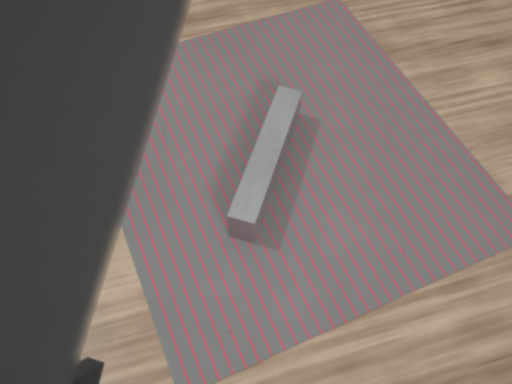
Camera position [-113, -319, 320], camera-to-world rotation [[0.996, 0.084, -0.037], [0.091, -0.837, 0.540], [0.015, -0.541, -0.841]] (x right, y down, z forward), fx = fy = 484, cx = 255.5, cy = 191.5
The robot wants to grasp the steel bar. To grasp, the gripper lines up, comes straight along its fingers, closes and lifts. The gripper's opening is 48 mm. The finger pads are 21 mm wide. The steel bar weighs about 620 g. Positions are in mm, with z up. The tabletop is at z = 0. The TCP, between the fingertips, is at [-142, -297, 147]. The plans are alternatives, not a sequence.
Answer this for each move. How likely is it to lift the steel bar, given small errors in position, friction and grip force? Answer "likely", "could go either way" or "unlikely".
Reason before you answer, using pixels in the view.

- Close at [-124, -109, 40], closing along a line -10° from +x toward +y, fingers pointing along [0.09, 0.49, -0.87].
Open fingertips: [229, 148] and [294, 163]
Their height above the table: 40 mm
Way in: clear.
Between the pads: nothing. They close 5 mm short of it.
Answer: unlikely

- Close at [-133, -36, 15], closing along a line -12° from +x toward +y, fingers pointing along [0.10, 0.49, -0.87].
Open fingertips: [230, 98] and [284, 110]
Their height above the table: 15 mm
Way in: a finger hits the steel bar at [286, 118].
Answer: unlikely

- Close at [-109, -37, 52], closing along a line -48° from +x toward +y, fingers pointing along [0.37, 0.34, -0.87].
Open fingertips: [269, 58] and [308, 93]
Their height above the table: 52 mm
Way in: clear.
Between the pads: nothing. They close 19 mm short of it.
Answer: unlikely

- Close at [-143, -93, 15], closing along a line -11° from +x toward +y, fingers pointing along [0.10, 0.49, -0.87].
Open fingertips: [208, 151] and [267, 165]
Their height above the table: 15 mm
Way in: a finger hits the steel bar at [268, 176].
Answer: unlikely
